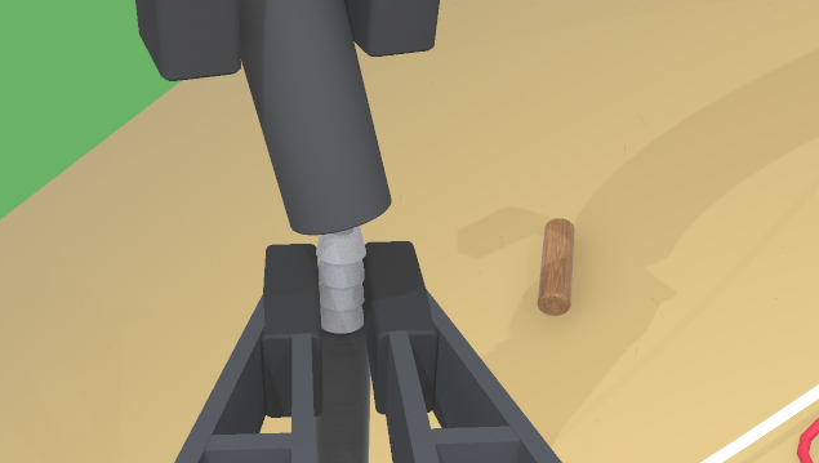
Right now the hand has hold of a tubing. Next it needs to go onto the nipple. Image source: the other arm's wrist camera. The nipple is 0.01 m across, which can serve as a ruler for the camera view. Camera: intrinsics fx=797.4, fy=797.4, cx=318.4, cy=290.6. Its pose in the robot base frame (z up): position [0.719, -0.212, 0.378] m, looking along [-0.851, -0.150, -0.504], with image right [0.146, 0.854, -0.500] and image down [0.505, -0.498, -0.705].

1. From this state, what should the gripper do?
Tilt the tubing's rear end 14 deg right and 7 deg toward the camera, pivoting on its leading end. Move the tubing 28.4 mm away from the camera. Then push it straight on.
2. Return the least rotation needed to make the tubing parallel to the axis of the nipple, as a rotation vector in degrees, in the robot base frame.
[-13, 8, -5]
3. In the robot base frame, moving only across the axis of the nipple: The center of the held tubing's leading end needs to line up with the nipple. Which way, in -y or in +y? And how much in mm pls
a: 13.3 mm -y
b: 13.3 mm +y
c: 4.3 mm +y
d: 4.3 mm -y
c
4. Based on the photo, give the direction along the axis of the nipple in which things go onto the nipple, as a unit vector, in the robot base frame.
[-0.01, -0.49, -0.87]
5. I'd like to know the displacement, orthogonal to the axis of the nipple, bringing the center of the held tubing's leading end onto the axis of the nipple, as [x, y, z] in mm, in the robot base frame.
[-28.0, 4.3, -2.0]
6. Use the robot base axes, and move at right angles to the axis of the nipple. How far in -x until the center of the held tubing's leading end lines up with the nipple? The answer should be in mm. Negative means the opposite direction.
28.0
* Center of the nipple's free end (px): (340, 229)
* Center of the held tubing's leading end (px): (341, 214)
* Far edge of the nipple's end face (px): (340, 220)
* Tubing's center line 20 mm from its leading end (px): (306, 85)
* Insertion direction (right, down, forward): [0.01, 0.85, 0.52]
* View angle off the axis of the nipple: 63 deg
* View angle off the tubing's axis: 72 deg
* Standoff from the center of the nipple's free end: 17.1 mm
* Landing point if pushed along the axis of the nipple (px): (341, 308)
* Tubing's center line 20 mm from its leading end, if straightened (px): (341, 85)
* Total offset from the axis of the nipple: 28.4 mm
